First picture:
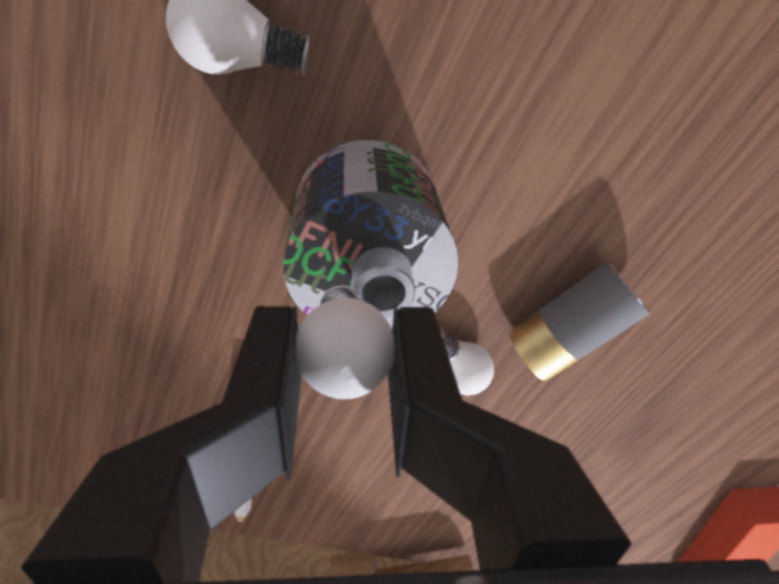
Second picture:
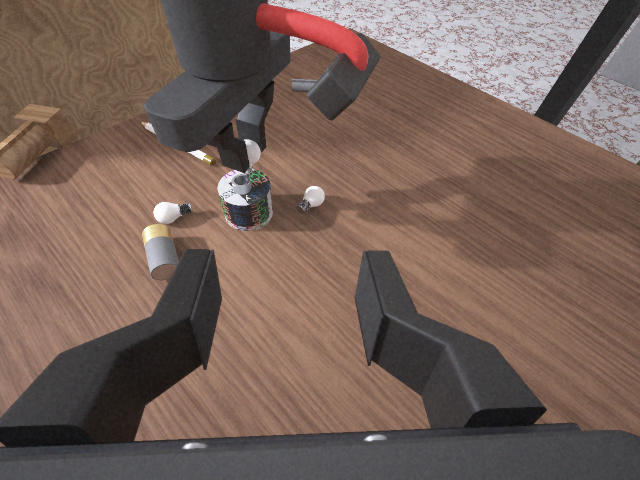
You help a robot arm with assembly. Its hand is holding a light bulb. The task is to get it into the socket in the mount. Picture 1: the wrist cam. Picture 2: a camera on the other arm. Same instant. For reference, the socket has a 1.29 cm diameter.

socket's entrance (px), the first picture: [383, 293]
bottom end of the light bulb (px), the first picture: [341, 303]
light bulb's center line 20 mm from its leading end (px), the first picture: [344, 335]
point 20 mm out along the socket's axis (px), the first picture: [388, 340]
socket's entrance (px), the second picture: [240, 180]
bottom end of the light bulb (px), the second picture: [245, 169]
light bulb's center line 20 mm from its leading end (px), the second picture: [247, 156]
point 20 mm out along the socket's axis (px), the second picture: [237, 164]
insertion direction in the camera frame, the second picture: [-0.05, 0.58, 0.81]
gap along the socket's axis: 4 mm
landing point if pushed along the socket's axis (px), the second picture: [246, 172]
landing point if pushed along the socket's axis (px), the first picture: [341, 296]

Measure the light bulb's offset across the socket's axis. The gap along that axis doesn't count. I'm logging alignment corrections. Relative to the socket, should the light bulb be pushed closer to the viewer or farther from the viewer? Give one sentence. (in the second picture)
It should be pushed closer to the viewer.

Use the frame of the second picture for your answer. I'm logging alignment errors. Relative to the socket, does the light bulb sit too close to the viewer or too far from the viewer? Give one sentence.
It sits too far from the viewer.

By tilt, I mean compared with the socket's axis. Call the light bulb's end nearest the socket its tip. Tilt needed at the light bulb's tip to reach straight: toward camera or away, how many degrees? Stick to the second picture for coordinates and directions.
Toward, 11°

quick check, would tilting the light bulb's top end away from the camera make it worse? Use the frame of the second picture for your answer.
no

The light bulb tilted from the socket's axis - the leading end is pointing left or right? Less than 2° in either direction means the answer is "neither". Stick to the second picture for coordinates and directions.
left

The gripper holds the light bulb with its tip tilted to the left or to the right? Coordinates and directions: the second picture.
The tip is tilted to the left.

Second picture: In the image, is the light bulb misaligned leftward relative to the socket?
No

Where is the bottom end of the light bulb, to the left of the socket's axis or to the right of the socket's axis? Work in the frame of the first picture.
left

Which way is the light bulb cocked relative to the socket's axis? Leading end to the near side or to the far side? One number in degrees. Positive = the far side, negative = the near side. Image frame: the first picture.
+14
